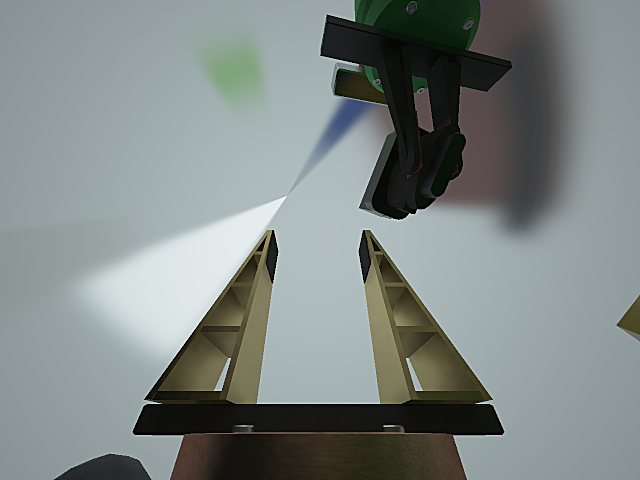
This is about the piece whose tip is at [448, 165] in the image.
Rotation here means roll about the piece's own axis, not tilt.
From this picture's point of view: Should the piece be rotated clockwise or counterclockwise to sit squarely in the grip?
counterclockwise
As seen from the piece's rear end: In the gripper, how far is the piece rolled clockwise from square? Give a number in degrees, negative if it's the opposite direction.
-15
